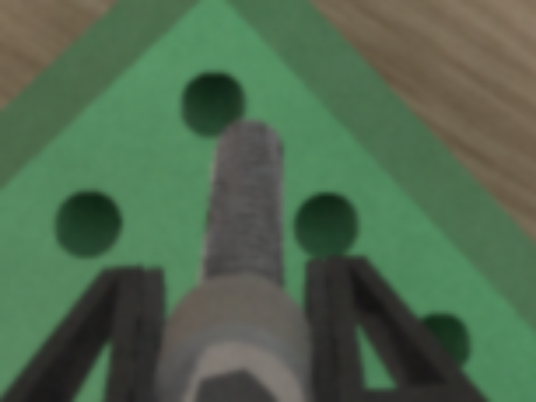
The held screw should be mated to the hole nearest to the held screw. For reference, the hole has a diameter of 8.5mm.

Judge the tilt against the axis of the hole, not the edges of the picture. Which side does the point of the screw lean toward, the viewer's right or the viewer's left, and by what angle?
The viewer's right, 3°
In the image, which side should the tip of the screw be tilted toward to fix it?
Left
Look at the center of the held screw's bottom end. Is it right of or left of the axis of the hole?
Right
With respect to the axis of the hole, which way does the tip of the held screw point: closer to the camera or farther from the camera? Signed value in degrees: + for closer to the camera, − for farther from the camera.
4
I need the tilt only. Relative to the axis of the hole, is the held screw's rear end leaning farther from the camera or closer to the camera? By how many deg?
4° farther
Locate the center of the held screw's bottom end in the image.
(249, 150)
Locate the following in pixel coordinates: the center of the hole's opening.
(213, 104)
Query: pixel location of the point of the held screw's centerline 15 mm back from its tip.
(243, 251)
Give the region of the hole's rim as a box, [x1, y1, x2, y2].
[179, 71, 246, 138]
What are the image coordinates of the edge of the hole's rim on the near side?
(213, 70)
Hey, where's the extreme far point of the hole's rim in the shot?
(212, 138)
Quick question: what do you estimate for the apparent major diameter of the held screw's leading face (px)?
68
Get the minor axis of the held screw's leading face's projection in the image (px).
65
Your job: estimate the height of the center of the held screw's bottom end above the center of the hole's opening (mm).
10.3
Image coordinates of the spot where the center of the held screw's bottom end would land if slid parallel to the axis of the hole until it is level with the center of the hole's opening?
(248, 103)
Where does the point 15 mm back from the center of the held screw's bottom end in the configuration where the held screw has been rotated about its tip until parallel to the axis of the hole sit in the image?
(252, 240)
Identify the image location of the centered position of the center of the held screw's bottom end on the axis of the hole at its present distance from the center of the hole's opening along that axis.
(210, 151)
